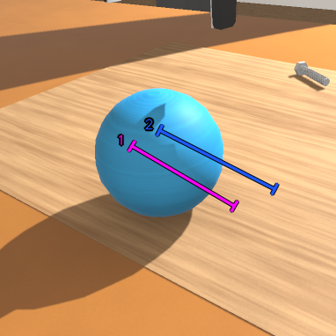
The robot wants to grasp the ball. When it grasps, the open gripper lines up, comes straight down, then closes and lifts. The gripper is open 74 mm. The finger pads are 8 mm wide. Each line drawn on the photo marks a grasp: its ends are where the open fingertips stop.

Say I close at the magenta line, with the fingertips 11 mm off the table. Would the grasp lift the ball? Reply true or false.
true
